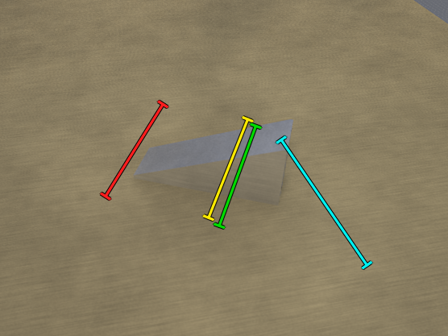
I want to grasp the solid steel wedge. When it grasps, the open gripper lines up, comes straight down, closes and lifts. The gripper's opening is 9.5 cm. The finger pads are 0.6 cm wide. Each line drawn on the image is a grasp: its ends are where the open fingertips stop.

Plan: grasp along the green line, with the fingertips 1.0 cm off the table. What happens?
It's held firmly, and lifts cleanly.
